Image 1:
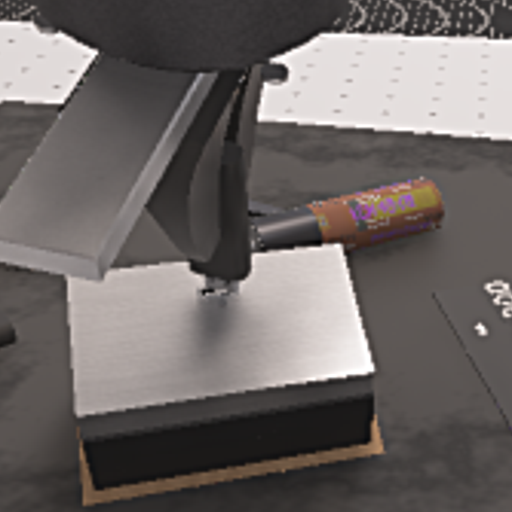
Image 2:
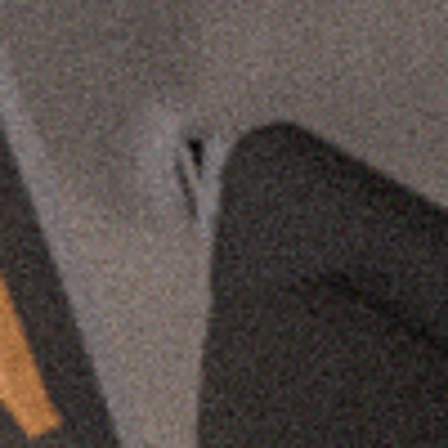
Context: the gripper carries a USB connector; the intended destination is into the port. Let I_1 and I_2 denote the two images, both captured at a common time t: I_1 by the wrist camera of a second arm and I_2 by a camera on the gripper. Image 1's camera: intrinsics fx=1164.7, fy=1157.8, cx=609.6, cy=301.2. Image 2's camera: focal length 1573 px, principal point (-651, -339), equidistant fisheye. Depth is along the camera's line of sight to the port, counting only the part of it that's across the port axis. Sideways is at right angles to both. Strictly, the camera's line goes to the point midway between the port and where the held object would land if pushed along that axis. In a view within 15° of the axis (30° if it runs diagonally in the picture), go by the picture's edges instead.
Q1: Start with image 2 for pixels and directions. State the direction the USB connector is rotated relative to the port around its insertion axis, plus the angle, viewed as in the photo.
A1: clockwise, 26°
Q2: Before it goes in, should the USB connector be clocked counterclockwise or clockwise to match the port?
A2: counterclockwise
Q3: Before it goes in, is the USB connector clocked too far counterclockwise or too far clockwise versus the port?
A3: clockwise
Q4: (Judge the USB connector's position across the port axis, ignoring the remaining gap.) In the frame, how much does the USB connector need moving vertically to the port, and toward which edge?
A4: 0.7 mm, toward the bottom edge
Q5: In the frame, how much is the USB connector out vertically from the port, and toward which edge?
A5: 0.7 mm, toward the top edge
